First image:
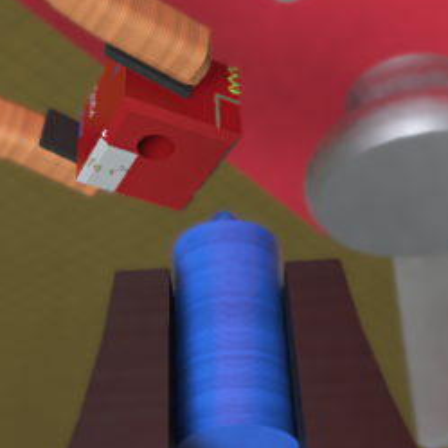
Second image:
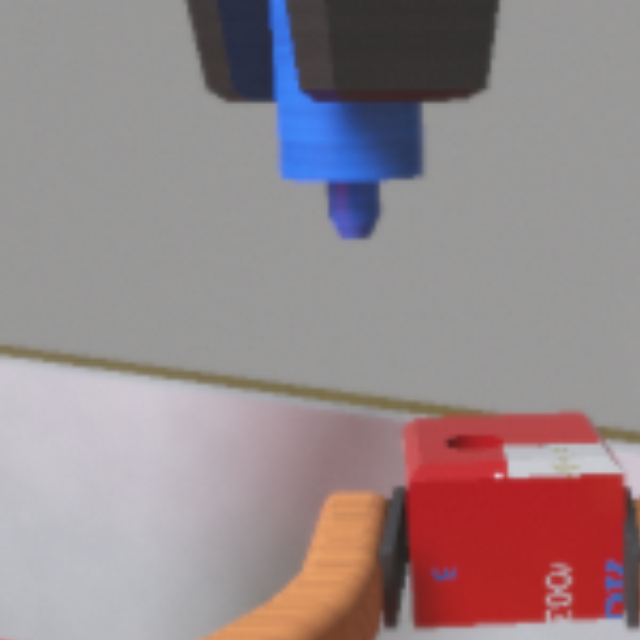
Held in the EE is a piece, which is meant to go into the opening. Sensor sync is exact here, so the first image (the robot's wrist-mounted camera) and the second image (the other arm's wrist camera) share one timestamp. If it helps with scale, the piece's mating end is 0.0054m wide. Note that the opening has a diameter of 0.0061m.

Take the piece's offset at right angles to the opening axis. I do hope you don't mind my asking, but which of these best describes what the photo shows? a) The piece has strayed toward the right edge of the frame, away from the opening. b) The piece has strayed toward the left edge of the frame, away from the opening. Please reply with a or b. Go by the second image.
b
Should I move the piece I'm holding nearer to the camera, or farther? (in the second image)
I should move it nearer.
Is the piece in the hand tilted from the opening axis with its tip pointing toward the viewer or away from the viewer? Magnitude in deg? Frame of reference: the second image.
Toward, 0.1°
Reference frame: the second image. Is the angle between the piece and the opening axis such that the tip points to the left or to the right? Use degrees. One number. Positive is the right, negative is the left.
-0.3
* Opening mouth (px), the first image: [155, 147]
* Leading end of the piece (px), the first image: [224, 217]
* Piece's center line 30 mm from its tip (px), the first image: [235, 413]
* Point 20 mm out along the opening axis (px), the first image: [155, 247]
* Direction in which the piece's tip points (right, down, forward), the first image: [-0.02, -0.82, 0.57]
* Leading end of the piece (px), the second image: [355, 237]
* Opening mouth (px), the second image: [474, 442]
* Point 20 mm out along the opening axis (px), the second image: [470, 248]
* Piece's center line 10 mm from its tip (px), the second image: [351, 135]
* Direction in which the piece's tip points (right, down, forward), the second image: [0.01, 0.96, 0.29]
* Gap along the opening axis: 20.7 mm
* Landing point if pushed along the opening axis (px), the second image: [365, 432]
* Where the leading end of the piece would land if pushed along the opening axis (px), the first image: [218, 111]
